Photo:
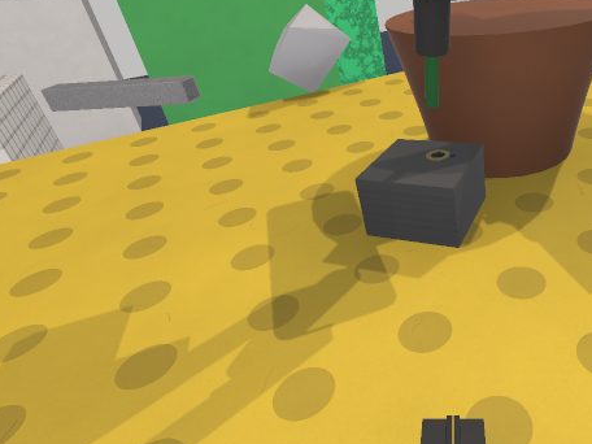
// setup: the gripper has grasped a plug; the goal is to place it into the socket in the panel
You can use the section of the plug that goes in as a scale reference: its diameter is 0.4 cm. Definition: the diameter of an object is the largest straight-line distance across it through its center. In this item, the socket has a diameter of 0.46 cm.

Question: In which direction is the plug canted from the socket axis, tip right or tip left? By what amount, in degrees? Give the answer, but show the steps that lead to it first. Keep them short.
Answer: Tip at (432,106)
30 mm back along its center line: (431,5)
If it were straight, that would be at (420,1)
The difference has a component of 10.3 px right
At about 3.69 px/mm, that's 10.3 / 3.69 = 2.8 mm
Its top leans asin(2.8 / 30) = 5° that way, so its tip points left
Answer: 5° left
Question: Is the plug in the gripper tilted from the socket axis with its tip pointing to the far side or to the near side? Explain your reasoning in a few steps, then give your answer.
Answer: If it were straight, the plug would be seen about 72° from end-on
It's seen about 61° from end-on
Its top leans 72 - 61 = 11° to the near side, so its tip points to the far side
Answer: Far side
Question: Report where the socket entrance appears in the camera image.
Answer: (437,155)
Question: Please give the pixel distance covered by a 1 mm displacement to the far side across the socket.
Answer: 1.3
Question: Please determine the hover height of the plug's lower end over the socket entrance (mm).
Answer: 15.4
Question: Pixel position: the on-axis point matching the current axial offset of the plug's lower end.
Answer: (433,109)
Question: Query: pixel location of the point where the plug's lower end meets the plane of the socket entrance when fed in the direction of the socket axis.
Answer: (436,151)
